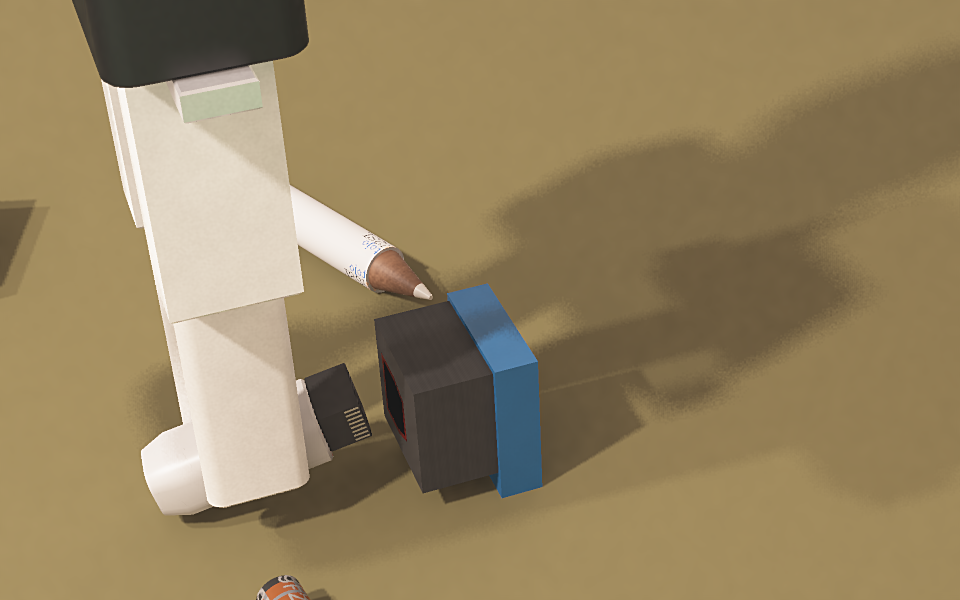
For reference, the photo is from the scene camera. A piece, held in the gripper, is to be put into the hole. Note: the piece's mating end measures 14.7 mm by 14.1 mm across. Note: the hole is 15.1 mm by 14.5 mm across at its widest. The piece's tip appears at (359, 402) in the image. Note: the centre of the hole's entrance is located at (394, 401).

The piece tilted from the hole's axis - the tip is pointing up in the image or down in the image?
Up
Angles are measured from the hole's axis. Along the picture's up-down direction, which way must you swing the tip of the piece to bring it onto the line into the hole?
Downward
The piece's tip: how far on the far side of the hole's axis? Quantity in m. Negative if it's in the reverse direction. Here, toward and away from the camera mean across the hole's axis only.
+0.001
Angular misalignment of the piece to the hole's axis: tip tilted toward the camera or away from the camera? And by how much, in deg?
11 degrees toward
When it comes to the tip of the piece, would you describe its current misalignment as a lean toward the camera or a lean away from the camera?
Toward
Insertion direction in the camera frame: [0.94, -0.23, 0.25]
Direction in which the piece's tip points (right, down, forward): [0.93, -0.36, 0.06]
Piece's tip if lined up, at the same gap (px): (362, 409)
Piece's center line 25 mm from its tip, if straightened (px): (257, 428)
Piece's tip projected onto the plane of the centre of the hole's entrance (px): (391, 394)
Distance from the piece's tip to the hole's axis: 0.002 m
